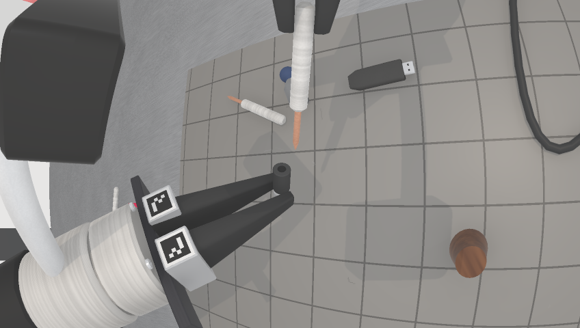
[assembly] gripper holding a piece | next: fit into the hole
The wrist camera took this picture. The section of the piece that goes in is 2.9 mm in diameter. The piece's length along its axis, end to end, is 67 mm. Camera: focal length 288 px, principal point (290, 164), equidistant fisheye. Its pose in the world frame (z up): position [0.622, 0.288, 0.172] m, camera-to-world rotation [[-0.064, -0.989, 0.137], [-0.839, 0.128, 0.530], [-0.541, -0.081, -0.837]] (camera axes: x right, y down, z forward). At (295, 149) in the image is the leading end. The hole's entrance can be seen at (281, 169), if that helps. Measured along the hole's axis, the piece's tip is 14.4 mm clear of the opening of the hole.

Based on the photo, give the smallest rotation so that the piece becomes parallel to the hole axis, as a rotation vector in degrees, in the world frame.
[-1, -8, -5]
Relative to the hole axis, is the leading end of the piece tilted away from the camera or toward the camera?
toward
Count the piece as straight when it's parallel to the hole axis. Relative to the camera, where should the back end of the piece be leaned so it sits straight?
Toward the camera
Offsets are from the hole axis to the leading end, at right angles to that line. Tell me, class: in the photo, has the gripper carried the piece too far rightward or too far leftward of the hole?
It has carried it too far rightward.
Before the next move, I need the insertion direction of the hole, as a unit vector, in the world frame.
[-0.55, 0.51, -0.66]
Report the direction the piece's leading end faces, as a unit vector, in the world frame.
[-0.67, 0.47, -0.57]
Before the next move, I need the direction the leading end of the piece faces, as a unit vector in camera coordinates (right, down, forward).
[-0.05, 0.77, 0.63]
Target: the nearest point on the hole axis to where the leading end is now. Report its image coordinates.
(282, 149)
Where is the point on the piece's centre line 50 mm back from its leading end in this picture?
(302, 45)
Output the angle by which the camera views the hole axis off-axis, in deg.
40.4°
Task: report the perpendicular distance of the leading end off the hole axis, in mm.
6.2 mm
